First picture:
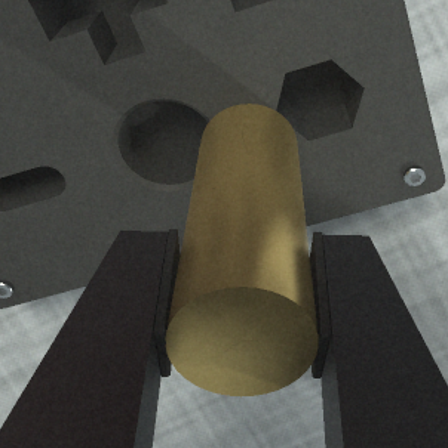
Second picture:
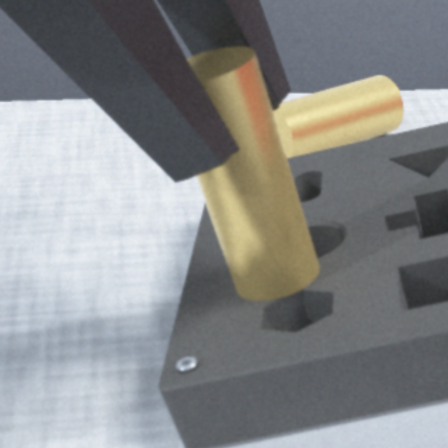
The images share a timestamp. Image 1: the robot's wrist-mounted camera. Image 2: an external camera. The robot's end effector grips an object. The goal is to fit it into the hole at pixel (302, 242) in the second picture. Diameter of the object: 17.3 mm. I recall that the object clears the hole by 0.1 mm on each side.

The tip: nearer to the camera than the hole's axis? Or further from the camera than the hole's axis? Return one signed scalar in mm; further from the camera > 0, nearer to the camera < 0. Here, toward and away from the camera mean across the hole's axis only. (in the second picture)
-13.0

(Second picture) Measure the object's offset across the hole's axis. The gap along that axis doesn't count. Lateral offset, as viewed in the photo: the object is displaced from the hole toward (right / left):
Left

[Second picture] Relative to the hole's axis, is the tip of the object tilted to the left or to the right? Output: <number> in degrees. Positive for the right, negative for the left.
0
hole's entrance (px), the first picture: [166, 146]
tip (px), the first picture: [249, 146]
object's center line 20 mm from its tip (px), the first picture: [246, 214]
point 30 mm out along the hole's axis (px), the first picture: [135, 261]
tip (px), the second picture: [278, 278]
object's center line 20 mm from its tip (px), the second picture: [248, 187]
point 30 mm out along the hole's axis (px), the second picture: [261, 107]
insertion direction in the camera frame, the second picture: [0.21, 0.78, 0.58]
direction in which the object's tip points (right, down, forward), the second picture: [0.21, 0.79, 0.58]
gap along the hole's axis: 0.2 mm
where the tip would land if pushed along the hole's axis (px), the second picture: [278, 278]
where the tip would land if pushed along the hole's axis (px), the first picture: [249, 146]
